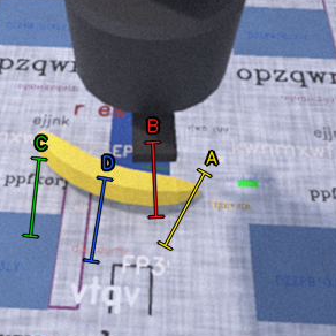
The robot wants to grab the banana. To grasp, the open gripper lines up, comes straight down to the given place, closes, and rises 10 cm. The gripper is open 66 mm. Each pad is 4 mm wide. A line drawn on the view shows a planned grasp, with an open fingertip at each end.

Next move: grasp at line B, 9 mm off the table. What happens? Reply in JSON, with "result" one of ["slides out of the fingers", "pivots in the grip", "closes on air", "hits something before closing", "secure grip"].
{"result": "secure grip"}
